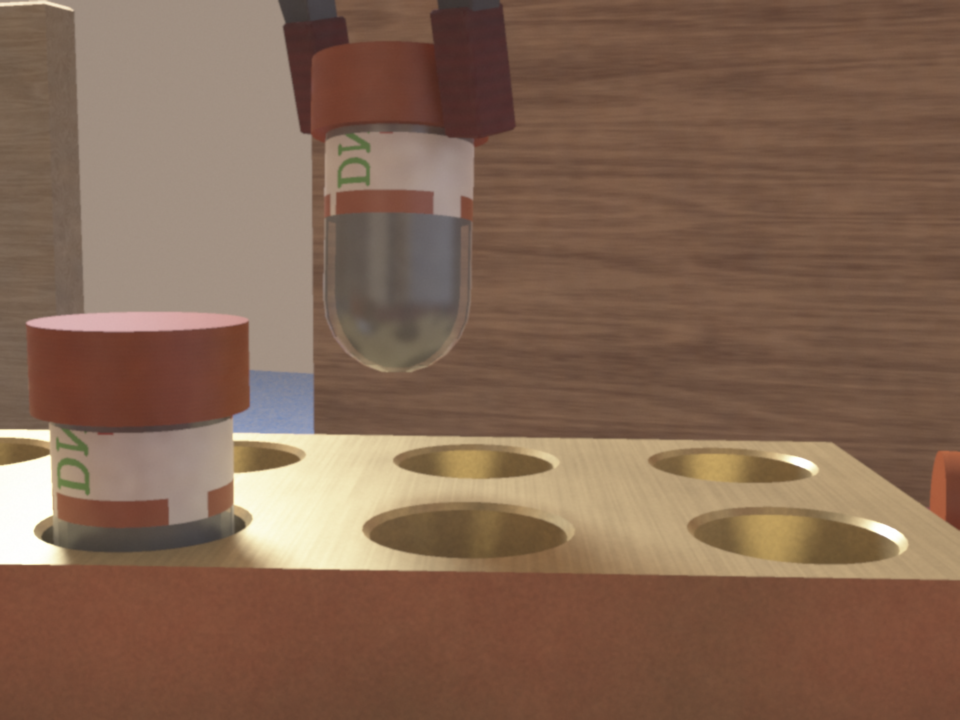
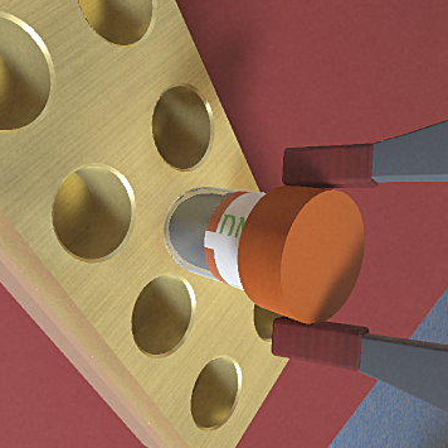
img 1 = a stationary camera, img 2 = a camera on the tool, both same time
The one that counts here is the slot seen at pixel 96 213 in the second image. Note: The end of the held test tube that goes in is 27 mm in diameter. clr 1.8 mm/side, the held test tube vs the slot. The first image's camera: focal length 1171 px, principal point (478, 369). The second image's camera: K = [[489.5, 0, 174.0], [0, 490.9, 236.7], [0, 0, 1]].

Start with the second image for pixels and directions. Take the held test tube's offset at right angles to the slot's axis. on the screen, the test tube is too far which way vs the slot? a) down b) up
a

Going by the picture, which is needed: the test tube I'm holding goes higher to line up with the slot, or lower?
higher

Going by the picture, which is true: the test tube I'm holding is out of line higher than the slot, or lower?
lower

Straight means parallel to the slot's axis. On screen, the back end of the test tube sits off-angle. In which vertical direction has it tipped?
Down

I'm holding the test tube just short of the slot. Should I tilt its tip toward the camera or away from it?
Toward the camera.

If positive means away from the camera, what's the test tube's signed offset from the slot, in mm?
+19.9 mm
